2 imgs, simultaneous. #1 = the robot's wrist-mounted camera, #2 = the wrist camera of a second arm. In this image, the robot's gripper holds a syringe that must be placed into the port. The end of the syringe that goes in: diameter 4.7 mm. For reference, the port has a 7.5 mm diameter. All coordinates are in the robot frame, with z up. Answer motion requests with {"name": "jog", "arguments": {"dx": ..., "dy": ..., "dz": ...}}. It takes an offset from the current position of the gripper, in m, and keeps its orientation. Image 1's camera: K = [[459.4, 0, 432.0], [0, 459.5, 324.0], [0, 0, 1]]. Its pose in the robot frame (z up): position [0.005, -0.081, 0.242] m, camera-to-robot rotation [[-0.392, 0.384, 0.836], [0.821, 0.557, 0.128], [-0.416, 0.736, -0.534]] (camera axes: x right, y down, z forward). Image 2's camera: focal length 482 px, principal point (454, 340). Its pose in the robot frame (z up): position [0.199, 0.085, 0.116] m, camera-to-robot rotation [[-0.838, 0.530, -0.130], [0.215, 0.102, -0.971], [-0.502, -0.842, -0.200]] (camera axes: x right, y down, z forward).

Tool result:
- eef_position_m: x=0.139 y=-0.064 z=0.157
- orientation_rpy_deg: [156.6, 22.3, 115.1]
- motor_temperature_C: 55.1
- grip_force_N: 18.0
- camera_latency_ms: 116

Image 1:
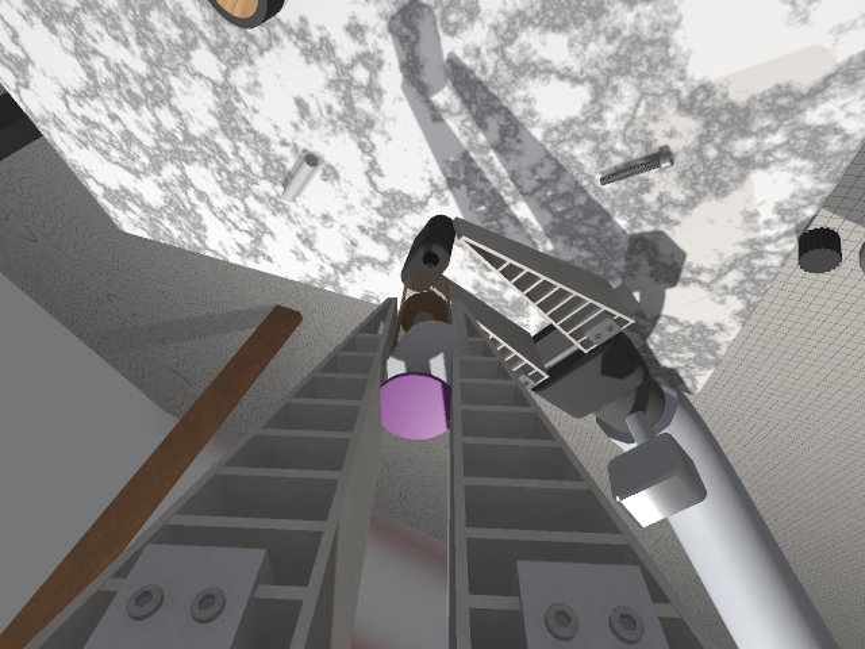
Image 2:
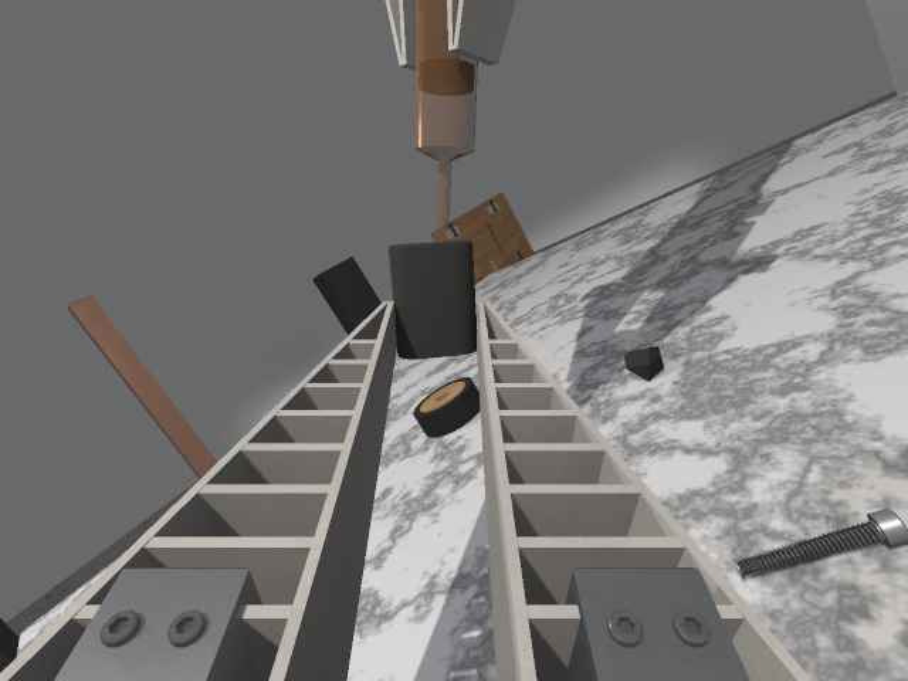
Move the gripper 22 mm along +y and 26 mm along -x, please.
{"name": "jog", "arguments": {"dx": -0.026, "dy": 0.022, "dz": 0.000}}
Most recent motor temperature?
55.1 C
